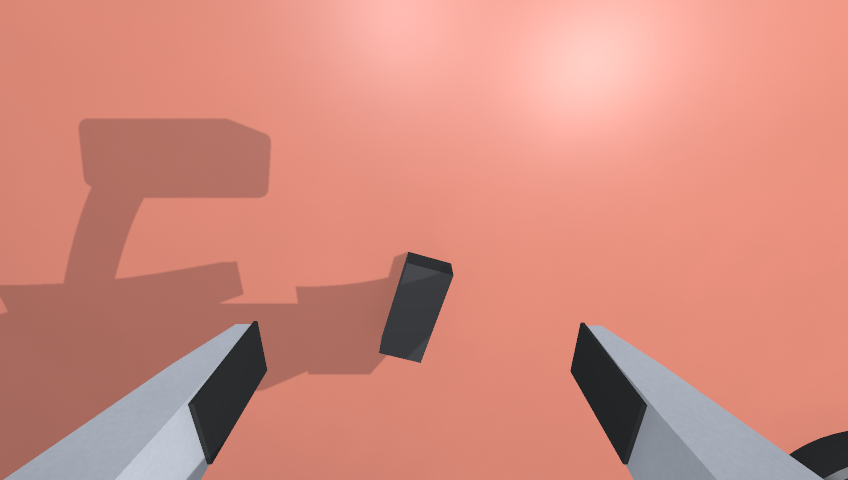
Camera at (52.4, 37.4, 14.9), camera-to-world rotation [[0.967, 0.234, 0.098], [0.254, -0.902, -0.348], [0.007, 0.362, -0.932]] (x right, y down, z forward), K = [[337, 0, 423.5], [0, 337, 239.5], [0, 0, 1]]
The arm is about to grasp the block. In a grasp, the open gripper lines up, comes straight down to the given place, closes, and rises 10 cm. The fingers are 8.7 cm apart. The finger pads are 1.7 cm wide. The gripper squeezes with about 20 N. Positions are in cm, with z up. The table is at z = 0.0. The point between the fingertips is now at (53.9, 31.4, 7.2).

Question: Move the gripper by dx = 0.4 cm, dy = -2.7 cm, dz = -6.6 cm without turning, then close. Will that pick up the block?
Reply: Yes.
